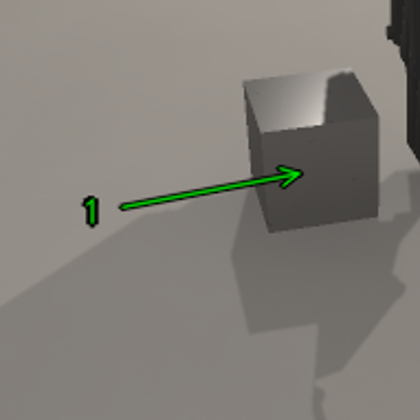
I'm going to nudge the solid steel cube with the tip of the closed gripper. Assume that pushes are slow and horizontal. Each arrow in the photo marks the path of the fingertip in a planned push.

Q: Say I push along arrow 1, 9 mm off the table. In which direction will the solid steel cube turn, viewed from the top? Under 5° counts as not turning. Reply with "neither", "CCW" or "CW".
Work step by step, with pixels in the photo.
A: The push goes from (122, 207) to (298, 173).
In the photo, it goes mostly right.
The center of mass is at (310, 148). Projected to the push's height, it's at (311, 171).
The push's line passes through the center of mass.
Pushing right, through the center of mass, slides it with almost no turn.
Answer: neither
